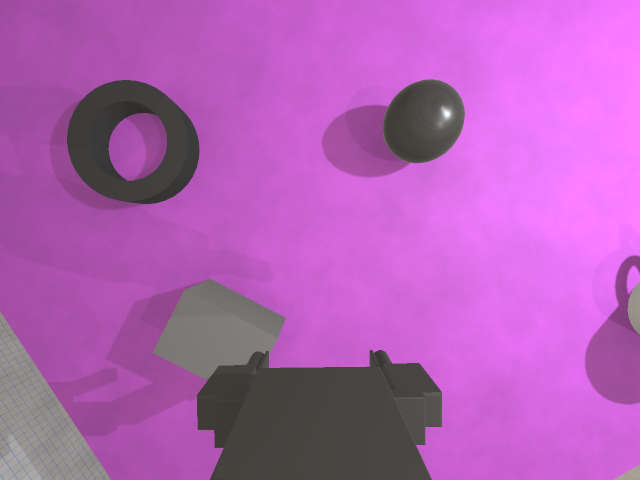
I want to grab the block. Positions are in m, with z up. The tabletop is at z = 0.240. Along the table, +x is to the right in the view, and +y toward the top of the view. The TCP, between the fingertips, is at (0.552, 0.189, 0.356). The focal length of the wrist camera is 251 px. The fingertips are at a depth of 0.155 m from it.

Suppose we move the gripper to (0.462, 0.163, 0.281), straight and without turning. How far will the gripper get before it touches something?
About 0.102 m

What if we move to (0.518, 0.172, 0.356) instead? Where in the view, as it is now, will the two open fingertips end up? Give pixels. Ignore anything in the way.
(214, 385) and (314, 384)

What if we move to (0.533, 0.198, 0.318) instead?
(253, 322) and (333, 321)

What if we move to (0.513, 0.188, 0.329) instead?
(221, 341) and (307, 340)

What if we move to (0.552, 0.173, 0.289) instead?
(284, 338) and (354, 337)

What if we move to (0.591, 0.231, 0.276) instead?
(327, 270) and (393, 270)

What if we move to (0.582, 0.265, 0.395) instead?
(317, 235) and (453, 234)

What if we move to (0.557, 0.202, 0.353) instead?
(277, 335) and (376, 334)
